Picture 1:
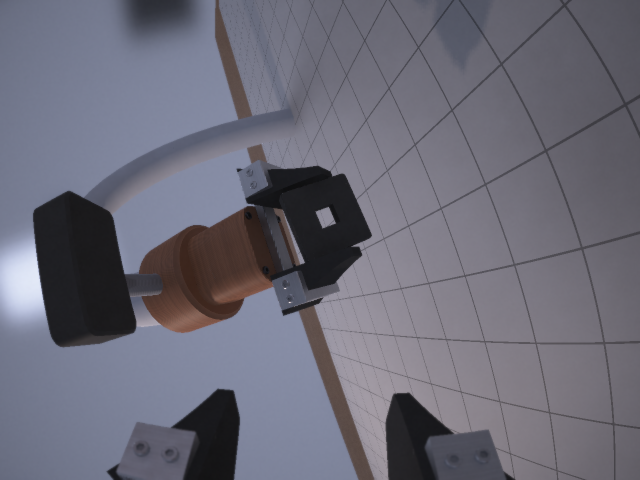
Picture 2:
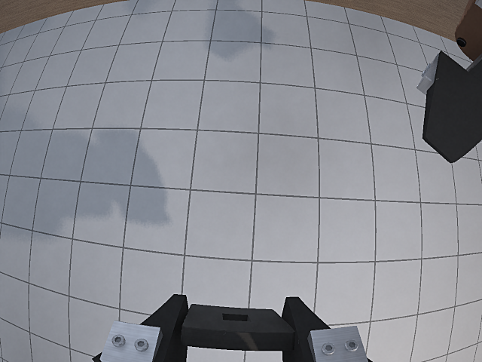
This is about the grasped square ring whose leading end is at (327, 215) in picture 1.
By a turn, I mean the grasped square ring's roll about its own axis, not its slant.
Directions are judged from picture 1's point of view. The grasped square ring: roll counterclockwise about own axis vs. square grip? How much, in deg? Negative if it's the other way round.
+5

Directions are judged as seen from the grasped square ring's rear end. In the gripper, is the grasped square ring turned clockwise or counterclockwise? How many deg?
5° clockwise
